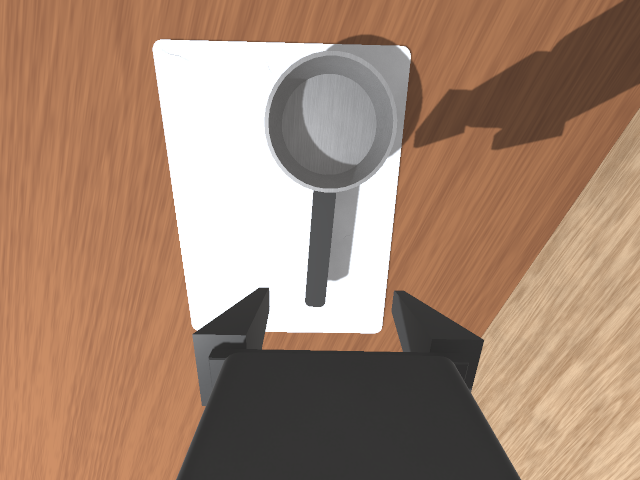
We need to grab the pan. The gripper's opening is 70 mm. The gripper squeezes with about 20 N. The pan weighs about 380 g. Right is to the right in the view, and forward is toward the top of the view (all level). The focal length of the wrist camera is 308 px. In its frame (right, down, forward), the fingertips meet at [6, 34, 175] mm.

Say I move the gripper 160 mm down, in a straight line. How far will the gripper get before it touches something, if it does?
All the way

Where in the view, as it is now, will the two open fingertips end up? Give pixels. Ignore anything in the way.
[291, 219] and [358, 220]

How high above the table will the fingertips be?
21 mm

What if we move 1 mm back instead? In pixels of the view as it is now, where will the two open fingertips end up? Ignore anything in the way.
[270, 299] and [393, 302]

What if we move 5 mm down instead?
[270, 293] and [390, 296]

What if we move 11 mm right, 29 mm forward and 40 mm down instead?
[292, 227] and [398, 230]

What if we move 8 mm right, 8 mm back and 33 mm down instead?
[289, 282] and [392, 284]
